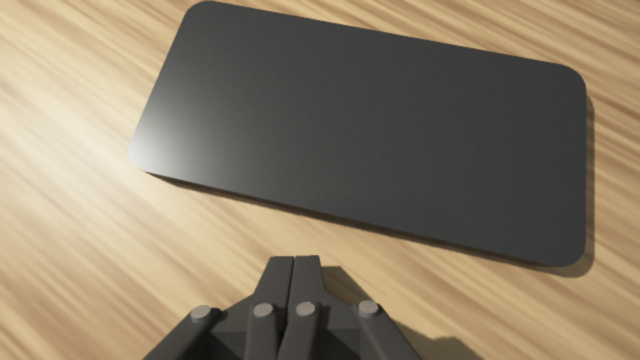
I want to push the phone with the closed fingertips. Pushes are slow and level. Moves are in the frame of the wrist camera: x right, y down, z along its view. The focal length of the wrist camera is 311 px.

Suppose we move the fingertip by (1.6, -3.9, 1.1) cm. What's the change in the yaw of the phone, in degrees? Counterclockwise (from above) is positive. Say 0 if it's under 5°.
0

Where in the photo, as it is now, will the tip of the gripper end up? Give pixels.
(339, 158)

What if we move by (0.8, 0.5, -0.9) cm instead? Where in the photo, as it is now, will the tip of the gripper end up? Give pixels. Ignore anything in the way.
(320, 294)

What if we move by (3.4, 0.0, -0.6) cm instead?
(399, 276)

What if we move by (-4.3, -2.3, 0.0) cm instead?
(169, 203)
